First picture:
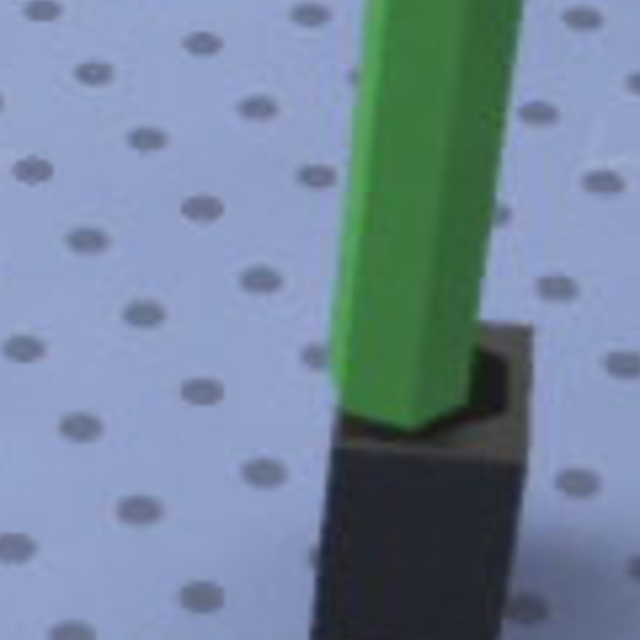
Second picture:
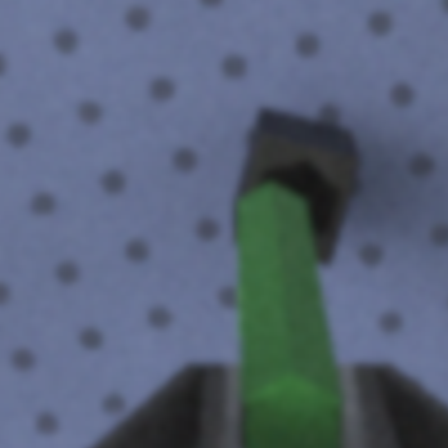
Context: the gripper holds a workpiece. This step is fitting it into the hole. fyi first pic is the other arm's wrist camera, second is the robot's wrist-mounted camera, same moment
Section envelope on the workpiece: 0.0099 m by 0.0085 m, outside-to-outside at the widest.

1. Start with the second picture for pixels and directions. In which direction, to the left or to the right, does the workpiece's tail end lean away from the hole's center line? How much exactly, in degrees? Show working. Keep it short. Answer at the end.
Tip at [270, 219]
50 mm back along its center line: [282, 338]
If it were straight, that would be at [280, 346]
The difference has a component of 2.4 px to the right
At about 10.25 px/mm, that's 2.4 / 10.25 = 0.2 mm
Its tail end leans asin(0.2 / 50) = 0° that way
=> 0 deg
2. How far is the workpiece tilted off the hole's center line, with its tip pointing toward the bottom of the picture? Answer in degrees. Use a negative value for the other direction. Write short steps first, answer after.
Tip at [270, 219]
50 mm back along its center line: [282, 338]
If it were straight, that would be at [280, 346]
The difference has a component of 8.6 px toward the top of the picture
At about 9.72 px/mm, that's 8.6 / 9.72 = 0.9 mm
Its tail end leans asin(0.9 / 50) = 1° that way, so its tip points toward the bottom of the picture
=> 1
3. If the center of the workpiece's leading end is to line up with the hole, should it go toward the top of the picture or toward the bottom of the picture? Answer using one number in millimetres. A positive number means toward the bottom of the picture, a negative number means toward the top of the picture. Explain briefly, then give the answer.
Tip at [270, 219], hole at [296, 202]
Gap along the axis ≈ 1.4 mm
Pushed straight in, it lands at [270, 216]
Its miss has a component of 14.8 px toward the bottom of the picture
Scale that way ≈ 7.68 px/mm
Offset = 14.8 / 7.68 = 1.9 mm
=> -1.9
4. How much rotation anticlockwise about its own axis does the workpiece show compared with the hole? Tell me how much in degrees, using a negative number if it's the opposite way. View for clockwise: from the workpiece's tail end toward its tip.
14
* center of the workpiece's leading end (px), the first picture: [394, 387]
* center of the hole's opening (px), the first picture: [435, 380]
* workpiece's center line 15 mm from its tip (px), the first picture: [417, 207]
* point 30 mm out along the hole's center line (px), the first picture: [485, 11]
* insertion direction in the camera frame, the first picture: [0.06, 0.69, 0.72]
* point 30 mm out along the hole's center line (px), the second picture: [305, 267]
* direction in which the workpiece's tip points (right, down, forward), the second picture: [0.00, -0.34, 0.94]
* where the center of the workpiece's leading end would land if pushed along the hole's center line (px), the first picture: [392, 402]
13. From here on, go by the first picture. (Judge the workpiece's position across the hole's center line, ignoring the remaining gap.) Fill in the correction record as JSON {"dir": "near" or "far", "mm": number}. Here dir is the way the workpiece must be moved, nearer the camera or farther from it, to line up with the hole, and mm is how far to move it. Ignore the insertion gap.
{"dir": "far", "mm": 2.8}
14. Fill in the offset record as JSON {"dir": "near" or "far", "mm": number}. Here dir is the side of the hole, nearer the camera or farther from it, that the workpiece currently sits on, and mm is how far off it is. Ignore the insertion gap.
{"dir": "near", "mm": 2.8}
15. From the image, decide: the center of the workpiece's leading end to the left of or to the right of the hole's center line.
left
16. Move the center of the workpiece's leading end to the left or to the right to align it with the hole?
right
